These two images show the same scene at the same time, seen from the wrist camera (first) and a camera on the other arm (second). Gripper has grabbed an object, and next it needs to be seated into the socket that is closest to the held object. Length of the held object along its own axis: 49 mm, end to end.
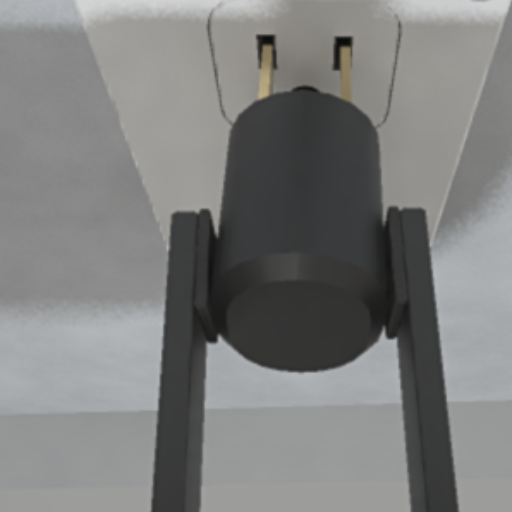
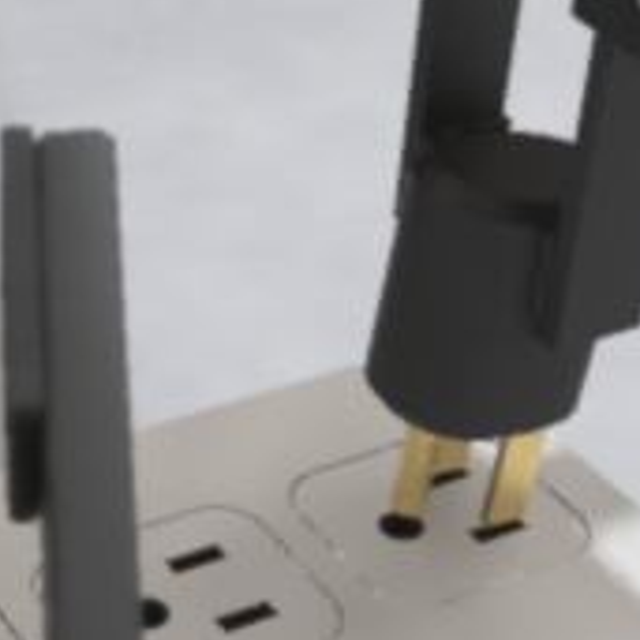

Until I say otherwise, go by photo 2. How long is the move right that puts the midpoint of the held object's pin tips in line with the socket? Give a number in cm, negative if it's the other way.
-0.02
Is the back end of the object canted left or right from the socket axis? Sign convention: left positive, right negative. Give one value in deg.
-6
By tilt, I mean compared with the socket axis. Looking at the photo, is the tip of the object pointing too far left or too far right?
It's pointing too far left.
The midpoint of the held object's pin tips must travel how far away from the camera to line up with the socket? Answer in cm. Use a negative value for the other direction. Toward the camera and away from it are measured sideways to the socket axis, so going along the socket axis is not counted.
+0.03
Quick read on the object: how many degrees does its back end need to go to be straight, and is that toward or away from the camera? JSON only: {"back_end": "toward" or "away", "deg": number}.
{"back_end": "toward", "deg": 6}
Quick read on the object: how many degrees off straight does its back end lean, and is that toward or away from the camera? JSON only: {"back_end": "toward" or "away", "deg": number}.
{"back_end": "away", "deg": 6}
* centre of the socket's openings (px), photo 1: [305, 74]
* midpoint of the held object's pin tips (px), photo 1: [307, 85]
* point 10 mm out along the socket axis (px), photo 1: [304, 120]
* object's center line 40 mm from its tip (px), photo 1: [301, 275]
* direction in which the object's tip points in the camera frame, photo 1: [0.00, -0.83, 0.55]
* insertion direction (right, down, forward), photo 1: [-0.01, -0.91, 0.43]
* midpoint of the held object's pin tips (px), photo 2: [441, 501]
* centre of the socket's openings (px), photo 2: [437, 513]
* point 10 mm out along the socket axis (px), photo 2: [445, 453]
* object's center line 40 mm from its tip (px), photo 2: [510, 232]
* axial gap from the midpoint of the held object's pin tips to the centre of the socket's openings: 0.23 cm
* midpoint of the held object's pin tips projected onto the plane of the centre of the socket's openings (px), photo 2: [439, 515]
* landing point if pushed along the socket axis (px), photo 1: [307, 75]
